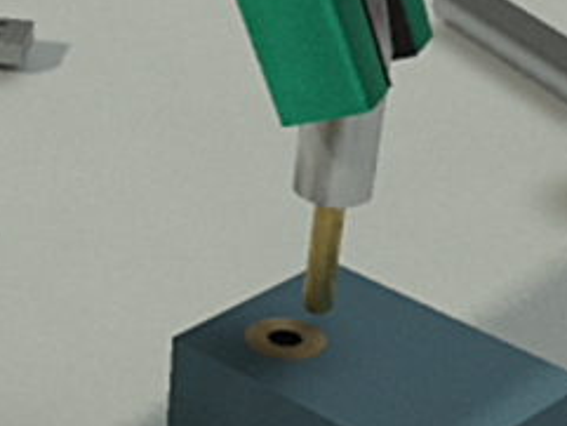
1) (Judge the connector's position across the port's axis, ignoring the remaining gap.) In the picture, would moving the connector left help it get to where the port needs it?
Yes
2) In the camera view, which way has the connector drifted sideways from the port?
To the right
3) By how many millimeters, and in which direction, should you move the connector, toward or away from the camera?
4 mm toward the camera
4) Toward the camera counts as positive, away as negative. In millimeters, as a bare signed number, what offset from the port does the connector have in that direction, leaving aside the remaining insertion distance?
-4
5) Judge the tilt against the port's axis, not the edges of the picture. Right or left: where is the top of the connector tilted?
right
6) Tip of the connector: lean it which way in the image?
Right
